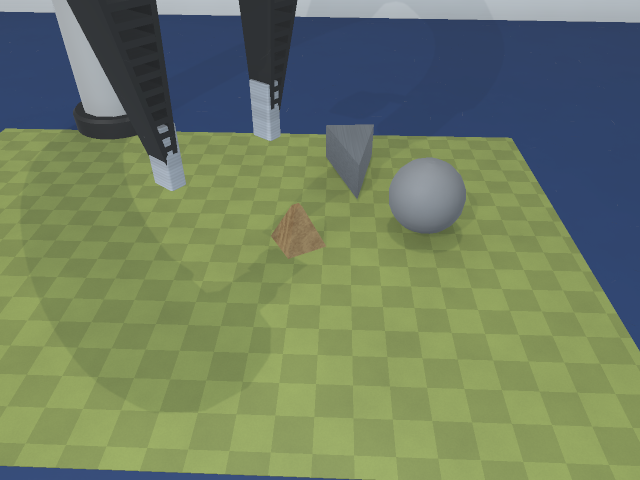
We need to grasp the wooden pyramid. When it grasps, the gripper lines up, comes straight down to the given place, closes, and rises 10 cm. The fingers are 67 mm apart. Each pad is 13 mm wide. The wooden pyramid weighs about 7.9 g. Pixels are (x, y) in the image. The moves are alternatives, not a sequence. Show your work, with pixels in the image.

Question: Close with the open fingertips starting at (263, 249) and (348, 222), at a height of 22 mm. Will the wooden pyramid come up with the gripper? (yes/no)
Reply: Way in: clear.
Between the pads: nothing. They close 9 mm to the side of it.
Answer: no

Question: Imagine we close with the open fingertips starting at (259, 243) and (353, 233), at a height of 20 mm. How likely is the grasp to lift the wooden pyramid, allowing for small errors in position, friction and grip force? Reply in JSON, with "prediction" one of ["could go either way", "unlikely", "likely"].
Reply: Way in: clear.
Between the pads: nothing. They close 8 mm to the side of it.
Answer: {"prediction": "unlikely"}
